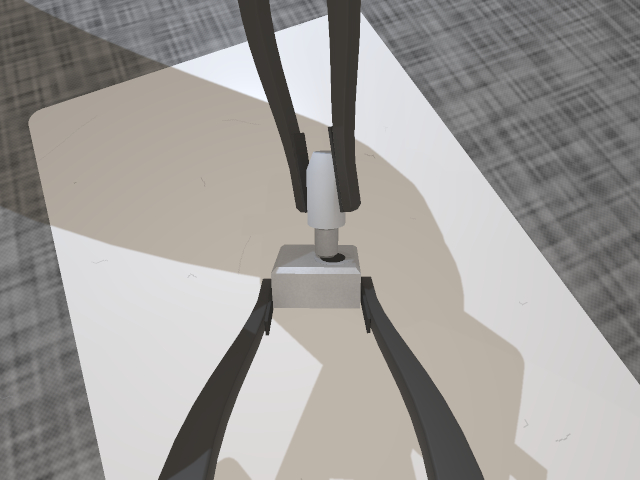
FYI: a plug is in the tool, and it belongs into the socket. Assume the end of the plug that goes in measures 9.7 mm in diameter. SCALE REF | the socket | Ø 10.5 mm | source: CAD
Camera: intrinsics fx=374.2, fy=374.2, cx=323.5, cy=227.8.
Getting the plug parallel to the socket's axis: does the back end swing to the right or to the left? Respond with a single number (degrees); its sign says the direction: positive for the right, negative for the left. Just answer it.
0
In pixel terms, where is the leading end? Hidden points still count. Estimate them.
(326, 254)
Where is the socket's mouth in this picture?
(332, 257)
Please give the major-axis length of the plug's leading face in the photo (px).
16 px
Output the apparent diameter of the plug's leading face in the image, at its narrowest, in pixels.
6 px
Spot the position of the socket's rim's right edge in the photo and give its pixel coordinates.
(345, 257)
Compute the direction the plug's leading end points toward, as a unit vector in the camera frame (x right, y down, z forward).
[0.01, 0.95, 0.32]
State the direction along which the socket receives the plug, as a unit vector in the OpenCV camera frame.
[0.01, 0.95, 0.32]
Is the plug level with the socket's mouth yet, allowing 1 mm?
yes
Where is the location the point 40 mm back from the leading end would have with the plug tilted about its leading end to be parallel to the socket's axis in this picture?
(326, 158)
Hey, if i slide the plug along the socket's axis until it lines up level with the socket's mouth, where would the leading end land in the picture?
(326, 255)
